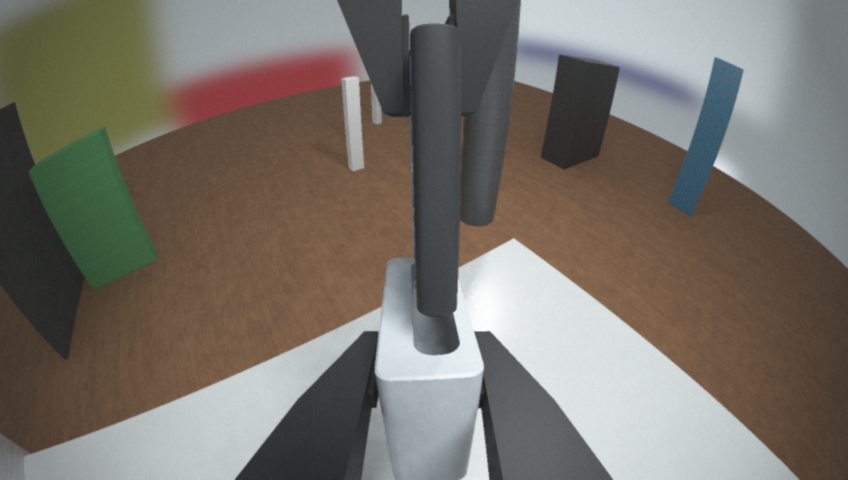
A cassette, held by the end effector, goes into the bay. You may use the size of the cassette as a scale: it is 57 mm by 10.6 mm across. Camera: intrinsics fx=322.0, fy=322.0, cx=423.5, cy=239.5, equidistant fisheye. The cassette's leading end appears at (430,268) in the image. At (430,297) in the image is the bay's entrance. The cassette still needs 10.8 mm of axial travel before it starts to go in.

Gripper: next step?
It's lined up and straight, so slide it straight in.

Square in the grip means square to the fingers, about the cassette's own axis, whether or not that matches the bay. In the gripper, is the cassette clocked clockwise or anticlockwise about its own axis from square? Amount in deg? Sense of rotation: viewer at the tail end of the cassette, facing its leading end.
1° clockwise

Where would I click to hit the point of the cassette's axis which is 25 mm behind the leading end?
(430,194)

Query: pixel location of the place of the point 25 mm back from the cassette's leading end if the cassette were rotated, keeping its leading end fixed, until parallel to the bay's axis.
(430,194)

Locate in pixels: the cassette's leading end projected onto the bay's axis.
(430,269)
